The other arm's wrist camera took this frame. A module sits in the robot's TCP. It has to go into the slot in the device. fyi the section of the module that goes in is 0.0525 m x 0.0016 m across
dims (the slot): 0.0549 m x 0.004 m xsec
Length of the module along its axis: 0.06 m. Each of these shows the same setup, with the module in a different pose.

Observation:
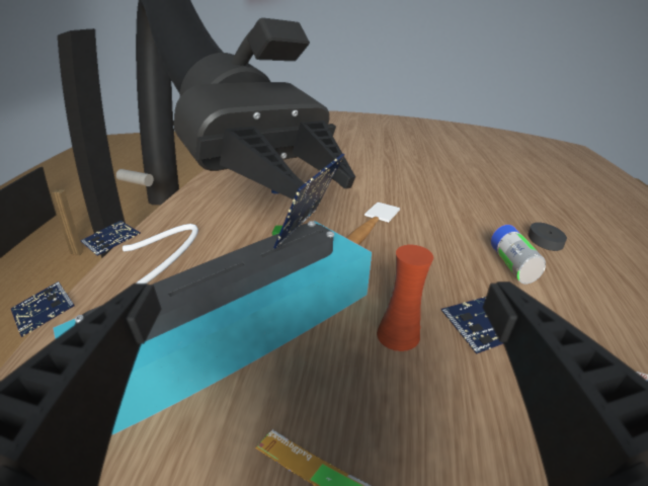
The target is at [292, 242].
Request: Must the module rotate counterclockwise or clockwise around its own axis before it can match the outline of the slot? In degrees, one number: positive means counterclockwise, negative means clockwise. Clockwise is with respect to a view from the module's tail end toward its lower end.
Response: -19
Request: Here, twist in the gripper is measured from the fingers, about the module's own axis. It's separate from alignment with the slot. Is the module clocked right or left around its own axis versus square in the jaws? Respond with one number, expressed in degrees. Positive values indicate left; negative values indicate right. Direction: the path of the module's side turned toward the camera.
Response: -21
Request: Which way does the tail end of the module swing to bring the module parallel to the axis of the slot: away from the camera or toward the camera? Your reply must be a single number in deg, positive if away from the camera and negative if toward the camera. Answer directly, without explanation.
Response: 23
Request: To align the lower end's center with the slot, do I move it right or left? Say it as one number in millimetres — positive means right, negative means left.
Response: -2.4
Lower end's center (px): [295, 228]
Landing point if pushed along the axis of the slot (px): [296, 238]
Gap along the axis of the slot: 8.4 mm

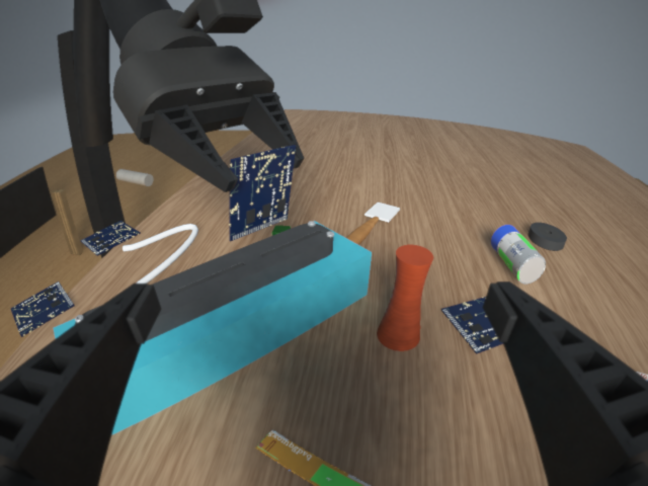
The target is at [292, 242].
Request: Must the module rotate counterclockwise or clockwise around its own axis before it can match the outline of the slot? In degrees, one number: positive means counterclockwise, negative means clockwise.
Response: -5
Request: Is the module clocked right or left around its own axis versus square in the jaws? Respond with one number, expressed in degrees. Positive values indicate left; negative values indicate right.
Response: 4
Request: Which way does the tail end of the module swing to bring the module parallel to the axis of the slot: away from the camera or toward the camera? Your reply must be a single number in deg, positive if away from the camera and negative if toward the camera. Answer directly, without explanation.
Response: 5
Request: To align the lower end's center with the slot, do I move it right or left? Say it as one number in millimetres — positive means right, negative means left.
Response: 23.6
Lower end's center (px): [259, 229]
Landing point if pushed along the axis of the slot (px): [260, 240]
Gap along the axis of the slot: 9.3 mm

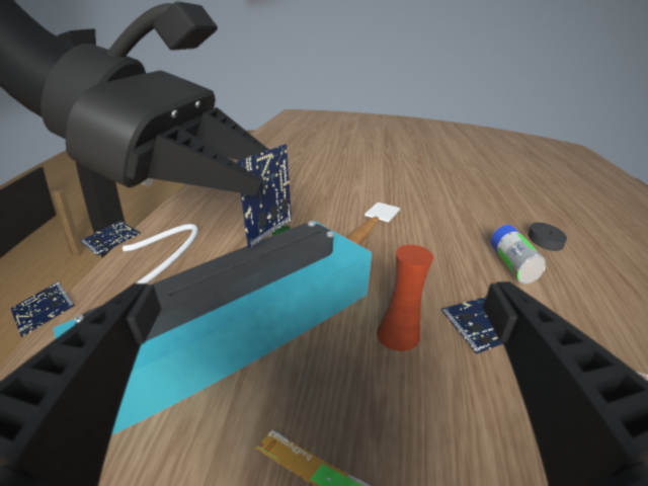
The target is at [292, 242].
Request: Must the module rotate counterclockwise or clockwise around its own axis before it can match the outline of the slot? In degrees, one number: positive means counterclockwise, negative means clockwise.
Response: -20
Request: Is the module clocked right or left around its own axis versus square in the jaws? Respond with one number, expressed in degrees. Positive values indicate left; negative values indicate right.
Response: 22
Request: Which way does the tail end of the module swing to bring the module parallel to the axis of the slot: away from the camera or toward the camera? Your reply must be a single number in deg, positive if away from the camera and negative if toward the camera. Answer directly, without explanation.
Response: -4
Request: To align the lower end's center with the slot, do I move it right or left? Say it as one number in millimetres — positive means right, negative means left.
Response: 15.4
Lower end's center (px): [271, 232]
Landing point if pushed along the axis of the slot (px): [271, 239]
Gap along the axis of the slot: 6.1 mm

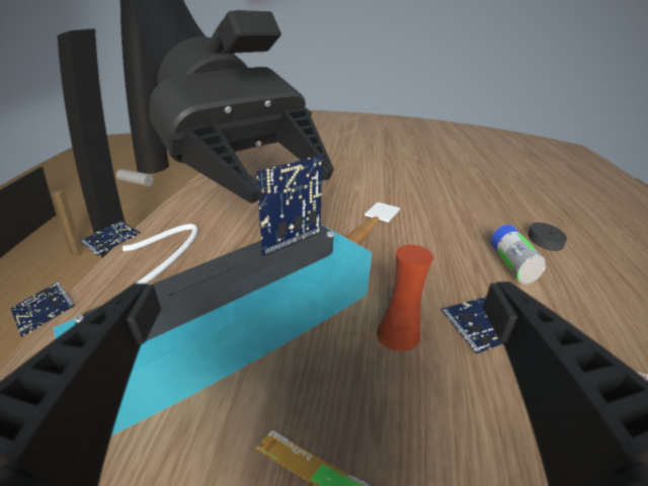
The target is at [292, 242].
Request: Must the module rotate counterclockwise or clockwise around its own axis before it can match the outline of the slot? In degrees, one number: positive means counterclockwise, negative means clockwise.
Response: 0
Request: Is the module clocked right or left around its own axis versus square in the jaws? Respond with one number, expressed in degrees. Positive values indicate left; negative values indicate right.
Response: 0
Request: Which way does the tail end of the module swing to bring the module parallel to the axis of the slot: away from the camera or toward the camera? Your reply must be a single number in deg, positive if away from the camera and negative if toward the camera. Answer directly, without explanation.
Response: 0
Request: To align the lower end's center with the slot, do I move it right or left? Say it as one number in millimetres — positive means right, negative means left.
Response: 0.0
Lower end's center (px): [292, 242]
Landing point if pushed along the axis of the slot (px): [292, 242]
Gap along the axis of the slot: 0.3 mm

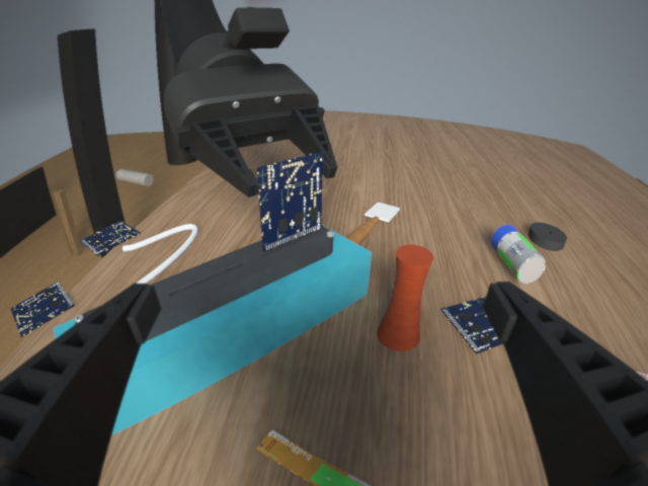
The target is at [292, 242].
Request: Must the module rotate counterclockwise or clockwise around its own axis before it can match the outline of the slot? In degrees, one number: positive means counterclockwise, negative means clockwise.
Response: 0
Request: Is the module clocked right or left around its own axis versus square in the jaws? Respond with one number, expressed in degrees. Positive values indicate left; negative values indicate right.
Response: -7
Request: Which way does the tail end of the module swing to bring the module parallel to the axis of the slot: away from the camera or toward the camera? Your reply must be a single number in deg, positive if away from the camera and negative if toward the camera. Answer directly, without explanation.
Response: 0
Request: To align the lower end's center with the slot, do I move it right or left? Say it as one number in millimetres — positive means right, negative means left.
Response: -0.5
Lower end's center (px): [293, 238]
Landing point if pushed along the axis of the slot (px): [293, 242]
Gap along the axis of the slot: 2.8 mm

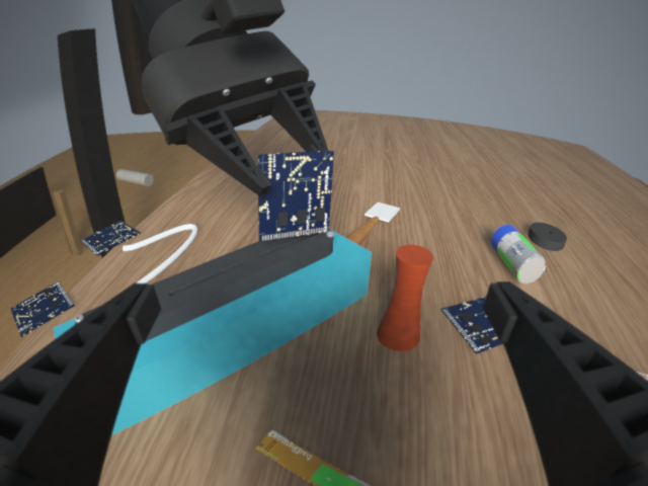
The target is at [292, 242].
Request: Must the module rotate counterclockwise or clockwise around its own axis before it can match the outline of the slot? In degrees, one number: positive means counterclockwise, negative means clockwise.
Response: 17
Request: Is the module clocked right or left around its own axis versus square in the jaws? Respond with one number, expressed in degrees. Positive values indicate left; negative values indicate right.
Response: 16
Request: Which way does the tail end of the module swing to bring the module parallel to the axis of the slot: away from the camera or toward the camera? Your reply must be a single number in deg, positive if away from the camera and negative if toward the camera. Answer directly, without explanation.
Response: -4
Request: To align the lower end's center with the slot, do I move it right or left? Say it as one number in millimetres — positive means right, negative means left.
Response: -1.6
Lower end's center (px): [294, 235]
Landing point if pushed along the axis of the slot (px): [295, 244]
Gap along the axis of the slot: 7.2 mm

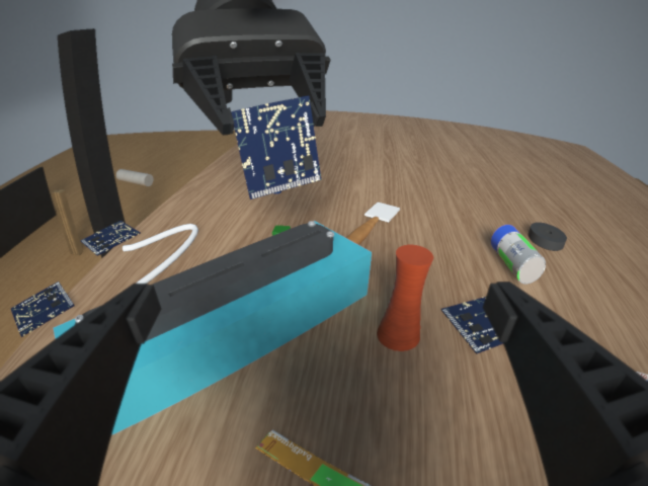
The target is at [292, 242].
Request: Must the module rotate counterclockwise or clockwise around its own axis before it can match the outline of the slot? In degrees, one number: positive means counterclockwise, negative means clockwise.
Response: 18
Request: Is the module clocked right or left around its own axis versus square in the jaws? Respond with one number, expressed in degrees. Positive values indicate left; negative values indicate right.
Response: 1
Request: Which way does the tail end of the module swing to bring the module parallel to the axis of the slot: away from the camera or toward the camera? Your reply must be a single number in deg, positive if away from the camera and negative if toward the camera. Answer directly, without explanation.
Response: -4
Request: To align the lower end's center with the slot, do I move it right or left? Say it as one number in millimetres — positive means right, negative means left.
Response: 3.6
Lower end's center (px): [286, 189]
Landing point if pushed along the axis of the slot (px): [287, 239]
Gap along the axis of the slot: 39.7 mm

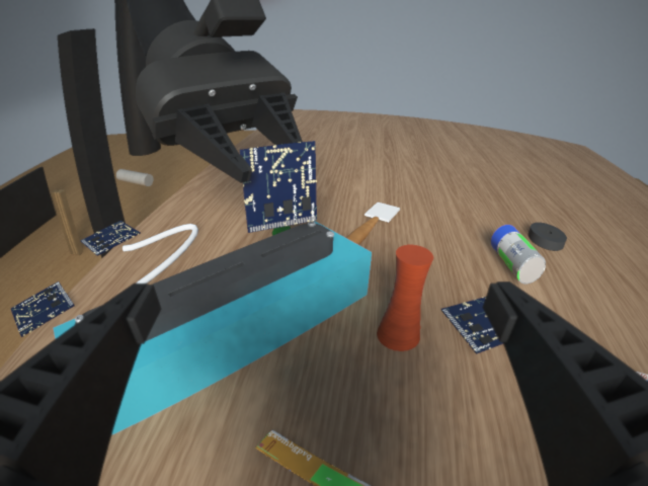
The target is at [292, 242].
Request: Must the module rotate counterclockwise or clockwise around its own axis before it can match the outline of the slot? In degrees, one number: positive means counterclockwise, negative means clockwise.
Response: 19
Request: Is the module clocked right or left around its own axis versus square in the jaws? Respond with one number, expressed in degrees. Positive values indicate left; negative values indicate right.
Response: 19
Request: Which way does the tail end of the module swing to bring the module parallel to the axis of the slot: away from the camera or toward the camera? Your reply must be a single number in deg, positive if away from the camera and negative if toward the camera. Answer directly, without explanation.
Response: -3
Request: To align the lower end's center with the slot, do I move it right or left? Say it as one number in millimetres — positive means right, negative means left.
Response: 6.8
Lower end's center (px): [283, 226]
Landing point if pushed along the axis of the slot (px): [283, 238]
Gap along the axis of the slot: 10.2 mm
